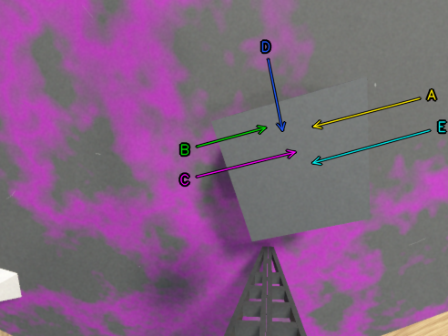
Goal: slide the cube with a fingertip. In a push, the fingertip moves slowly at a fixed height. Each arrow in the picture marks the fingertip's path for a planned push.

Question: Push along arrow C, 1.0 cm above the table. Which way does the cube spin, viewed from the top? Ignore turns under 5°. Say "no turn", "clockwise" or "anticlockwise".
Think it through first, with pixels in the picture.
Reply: The push goes from [196, 176] to [294, 152].
In the picture, it goes mostly right.
The center of mass is at [292, 158]. Projected to the push's height, it's at [290, 152].
The push's line passes through the center of mass.
Pushing right, through the center of mass, slides it with almost no turn.
Answer: no turn
